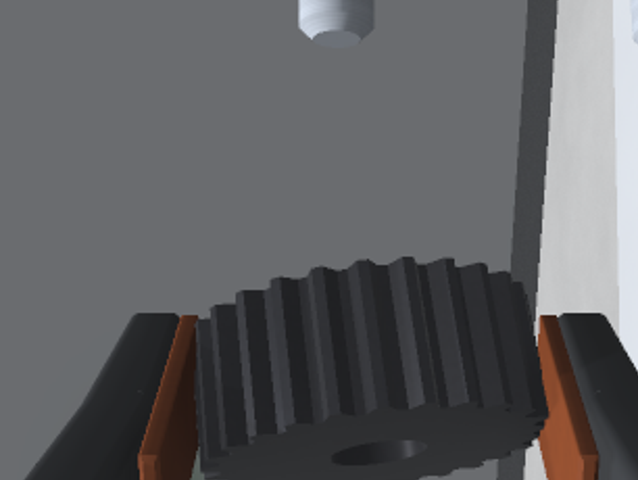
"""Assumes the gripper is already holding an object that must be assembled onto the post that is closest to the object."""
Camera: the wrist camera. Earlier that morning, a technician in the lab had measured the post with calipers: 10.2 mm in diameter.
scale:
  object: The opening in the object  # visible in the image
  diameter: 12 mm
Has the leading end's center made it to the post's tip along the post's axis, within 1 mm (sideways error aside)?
no
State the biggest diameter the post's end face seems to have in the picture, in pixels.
47
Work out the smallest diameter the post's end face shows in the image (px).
17
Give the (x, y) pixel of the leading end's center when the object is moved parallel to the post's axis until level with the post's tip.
[360, 44]
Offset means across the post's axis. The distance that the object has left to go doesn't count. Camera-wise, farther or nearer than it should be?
Farther
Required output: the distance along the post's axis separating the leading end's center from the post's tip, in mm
37.8
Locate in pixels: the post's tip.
[336, 39]
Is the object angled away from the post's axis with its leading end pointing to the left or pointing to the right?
left
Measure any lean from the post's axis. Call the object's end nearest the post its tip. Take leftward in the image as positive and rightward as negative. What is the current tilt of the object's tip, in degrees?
7°
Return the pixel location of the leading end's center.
[360, 322]
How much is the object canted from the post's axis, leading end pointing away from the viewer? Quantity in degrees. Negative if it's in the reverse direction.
11
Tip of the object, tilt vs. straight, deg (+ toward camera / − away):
-11°
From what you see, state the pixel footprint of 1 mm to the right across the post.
7.5
